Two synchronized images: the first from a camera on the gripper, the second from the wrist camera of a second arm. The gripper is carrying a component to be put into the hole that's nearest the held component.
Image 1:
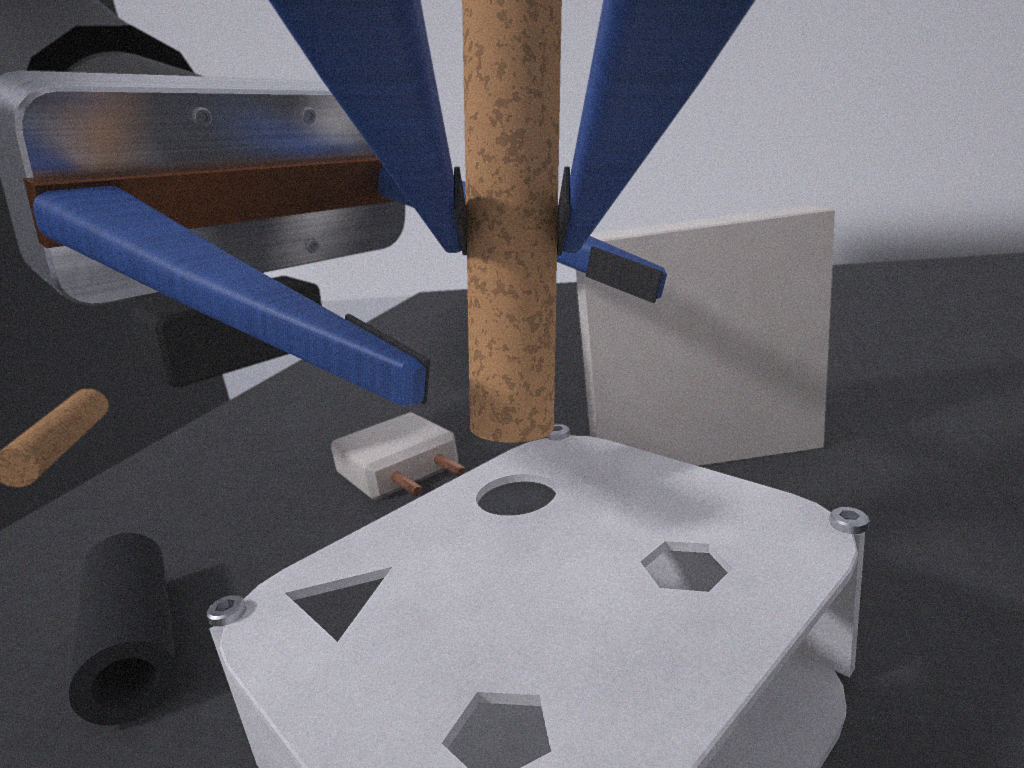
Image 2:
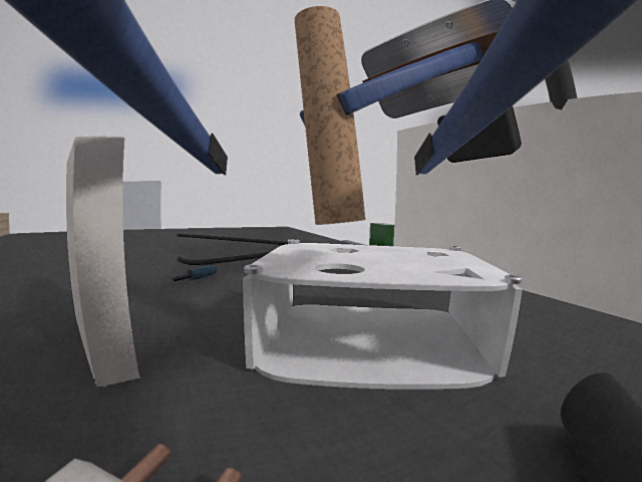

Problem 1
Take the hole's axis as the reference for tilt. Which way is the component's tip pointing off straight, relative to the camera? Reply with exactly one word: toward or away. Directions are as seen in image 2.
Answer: toward
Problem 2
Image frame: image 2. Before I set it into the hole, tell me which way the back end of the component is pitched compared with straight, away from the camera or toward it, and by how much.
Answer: Away from the camera by 2°
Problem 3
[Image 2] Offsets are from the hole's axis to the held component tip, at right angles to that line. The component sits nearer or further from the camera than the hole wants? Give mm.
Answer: Further, 1.3 mm.
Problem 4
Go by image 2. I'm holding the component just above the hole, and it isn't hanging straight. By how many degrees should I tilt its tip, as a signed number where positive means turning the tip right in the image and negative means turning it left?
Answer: -8°
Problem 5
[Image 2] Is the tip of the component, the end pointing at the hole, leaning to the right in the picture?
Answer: Yes
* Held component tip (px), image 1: (512, 427)
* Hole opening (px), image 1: (516, 493)
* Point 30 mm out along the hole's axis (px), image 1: (500, 377)
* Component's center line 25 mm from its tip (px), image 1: (512, 321)
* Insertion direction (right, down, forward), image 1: [0.12, 0.93, 0.34]
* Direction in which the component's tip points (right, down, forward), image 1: [0.00, 0.96, 0.27]
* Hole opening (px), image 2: (339, 268)
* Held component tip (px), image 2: (340, 222)
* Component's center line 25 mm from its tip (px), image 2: (333, 157)
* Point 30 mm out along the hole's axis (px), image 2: (342, 190)
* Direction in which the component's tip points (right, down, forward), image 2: [0.10, 0.99, 0.08]
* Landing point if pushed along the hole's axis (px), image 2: (338, 267)
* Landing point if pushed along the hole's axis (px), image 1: (520, 494)
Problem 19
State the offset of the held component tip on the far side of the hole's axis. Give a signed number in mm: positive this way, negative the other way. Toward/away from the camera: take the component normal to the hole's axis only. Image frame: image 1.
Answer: -0.7
